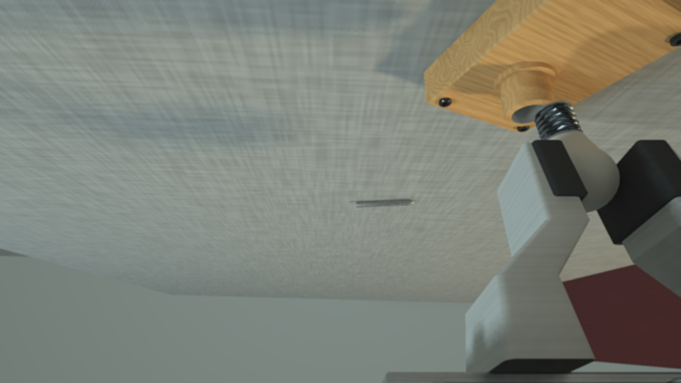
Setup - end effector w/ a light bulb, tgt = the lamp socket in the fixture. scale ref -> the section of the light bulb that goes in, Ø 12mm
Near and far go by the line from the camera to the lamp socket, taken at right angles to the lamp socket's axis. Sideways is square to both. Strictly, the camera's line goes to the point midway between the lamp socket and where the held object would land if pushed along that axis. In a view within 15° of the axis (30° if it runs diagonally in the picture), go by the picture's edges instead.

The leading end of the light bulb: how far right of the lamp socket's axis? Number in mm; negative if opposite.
6.9
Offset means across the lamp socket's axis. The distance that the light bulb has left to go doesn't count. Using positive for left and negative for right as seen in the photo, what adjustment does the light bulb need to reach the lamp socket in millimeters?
+6.9 mm
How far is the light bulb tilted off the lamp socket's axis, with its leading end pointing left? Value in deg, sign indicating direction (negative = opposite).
6
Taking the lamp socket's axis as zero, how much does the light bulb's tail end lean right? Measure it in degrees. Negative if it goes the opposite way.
6
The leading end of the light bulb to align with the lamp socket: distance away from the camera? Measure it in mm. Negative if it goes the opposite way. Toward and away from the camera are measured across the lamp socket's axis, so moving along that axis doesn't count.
11.2
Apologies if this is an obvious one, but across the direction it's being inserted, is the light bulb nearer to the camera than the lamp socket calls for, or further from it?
nearer
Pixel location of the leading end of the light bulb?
[551, 110]
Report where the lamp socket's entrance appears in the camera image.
[529, 114]
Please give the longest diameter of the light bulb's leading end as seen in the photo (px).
40
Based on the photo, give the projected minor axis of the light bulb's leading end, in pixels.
17
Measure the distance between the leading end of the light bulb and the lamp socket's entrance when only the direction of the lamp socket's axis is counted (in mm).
7.3
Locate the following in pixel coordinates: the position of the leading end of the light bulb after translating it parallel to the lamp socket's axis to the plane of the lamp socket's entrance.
[548, 92]
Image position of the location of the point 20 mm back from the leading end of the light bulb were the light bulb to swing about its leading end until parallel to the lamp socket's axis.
[563, 165]
